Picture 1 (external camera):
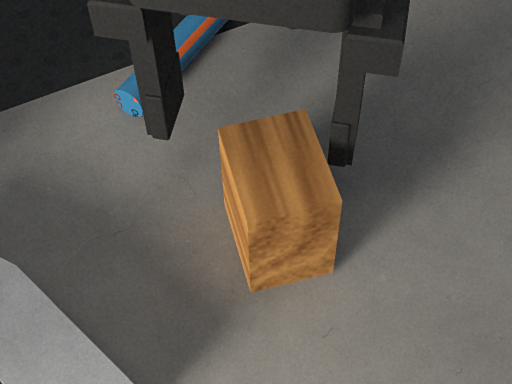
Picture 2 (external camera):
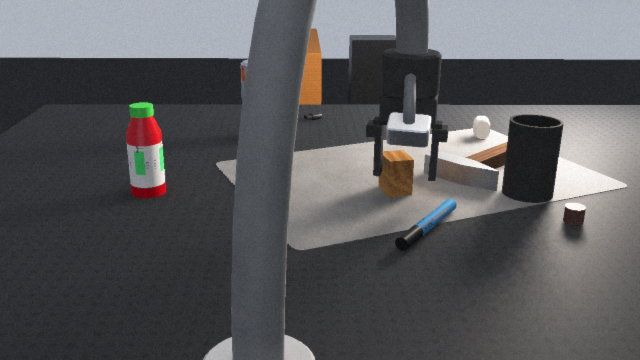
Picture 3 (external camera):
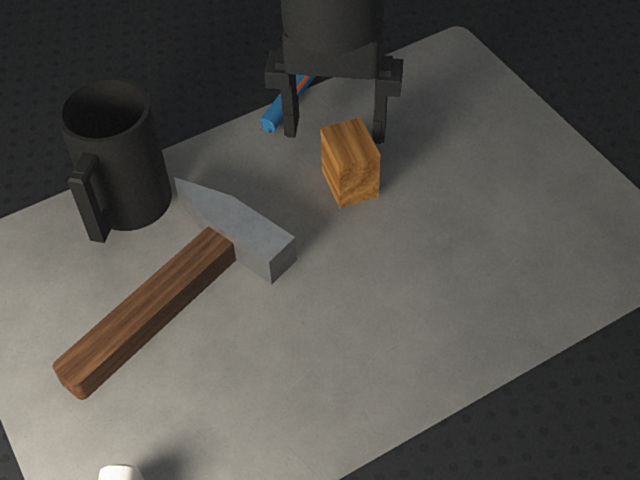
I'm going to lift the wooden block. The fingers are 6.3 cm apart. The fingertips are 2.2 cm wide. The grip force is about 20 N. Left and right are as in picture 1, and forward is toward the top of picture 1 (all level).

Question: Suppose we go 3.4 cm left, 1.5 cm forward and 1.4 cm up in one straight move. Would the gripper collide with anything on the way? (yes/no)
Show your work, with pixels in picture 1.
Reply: Path of the gripper's tip: (253, 128) to (168, 77)
Height above the table: 3.4 cm to 4.8 cm
After 0.7 cm, a finger hits the wooden block at (311, 153).
Answer: yes
